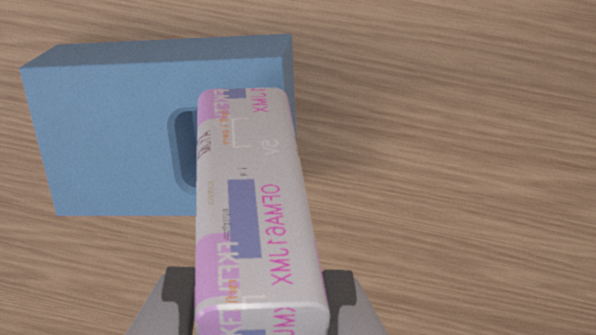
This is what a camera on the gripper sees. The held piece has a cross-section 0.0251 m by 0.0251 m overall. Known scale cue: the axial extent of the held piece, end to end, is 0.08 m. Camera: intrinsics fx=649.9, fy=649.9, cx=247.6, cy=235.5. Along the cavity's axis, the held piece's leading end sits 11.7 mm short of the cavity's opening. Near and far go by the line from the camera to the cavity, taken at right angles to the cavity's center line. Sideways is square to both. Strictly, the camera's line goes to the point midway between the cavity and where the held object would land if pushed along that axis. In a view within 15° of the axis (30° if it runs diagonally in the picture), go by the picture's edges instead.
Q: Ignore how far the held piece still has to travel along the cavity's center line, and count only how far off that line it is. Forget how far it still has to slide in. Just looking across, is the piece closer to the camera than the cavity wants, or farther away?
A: closer

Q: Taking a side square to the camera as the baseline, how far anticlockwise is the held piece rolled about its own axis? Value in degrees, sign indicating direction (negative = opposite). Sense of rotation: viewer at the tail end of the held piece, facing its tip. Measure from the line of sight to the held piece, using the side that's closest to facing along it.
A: -4

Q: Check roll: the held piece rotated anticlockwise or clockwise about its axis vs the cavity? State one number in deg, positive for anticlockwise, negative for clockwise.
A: -5

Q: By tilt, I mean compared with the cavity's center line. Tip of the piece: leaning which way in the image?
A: Left

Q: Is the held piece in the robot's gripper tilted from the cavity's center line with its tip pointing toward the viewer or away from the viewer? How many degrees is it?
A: 6° toward

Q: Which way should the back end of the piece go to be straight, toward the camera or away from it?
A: Toward the camera, by 6°.

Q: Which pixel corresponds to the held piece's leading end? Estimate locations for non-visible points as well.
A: (243, 126)

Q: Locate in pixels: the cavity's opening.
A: (216, 152)

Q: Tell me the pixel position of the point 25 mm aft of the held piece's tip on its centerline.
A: (247, 178)

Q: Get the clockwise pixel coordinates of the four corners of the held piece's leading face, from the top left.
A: (199, 90), (286, 88), (282, 160), (203, 162)

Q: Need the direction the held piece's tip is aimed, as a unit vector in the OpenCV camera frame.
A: [-0.05, -0.66, 0.75]

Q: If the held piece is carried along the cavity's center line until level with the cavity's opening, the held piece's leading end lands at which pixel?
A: (249, 112)

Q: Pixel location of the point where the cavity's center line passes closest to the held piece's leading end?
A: (209, 167)

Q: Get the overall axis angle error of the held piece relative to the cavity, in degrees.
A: 16
